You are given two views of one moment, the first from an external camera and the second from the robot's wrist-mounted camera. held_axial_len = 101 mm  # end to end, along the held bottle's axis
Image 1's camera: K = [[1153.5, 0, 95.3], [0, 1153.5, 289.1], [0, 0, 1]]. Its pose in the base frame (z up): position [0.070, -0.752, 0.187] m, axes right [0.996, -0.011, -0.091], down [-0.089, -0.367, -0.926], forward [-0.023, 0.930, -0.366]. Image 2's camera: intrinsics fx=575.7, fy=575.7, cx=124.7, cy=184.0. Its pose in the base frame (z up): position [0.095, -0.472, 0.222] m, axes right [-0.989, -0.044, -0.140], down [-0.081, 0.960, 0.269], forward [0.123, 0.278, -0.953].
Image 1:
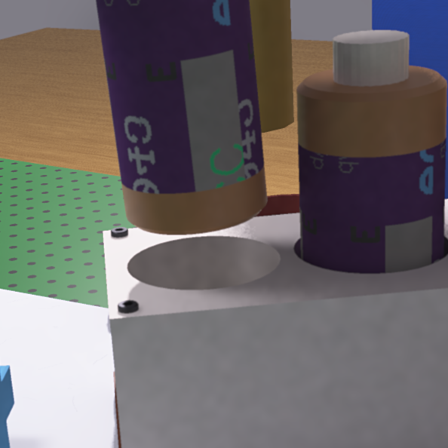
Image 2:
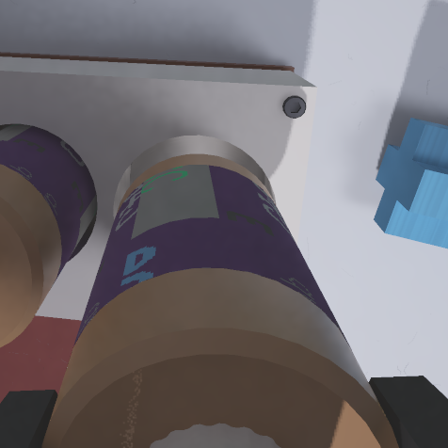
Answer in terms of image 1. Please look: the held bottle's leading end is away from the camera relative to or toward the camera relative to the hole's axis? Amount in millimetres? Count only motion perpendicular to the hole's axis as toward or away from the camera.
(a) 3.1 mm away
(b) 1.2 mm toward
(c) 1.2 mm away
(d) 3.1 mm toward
b
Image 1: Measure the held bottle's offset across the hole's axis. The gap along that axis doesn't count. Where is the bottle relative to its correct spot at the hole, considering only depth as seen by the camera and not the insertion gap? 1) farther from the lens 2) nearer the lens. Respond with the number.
2
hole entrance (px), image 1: (203, 261)
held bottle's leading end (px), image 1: (197, 213)
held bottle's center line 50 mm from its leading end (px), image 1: (177, 48)
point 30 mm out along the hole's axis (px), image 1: (197, 167)
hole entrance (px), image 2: (193, 215)
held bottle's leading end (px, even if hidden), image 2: (195, 231)
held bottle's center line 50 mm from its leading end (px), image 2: (203, 328)
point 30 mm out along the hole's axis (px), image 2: (190, 255)
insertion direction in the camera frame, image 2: [0.14, -0.27, 0.95]
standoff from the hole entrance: 16.1 mm
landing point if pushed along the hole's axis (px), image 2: (197, 211)
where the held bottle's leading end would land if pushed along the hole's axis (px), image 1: (200, 262)
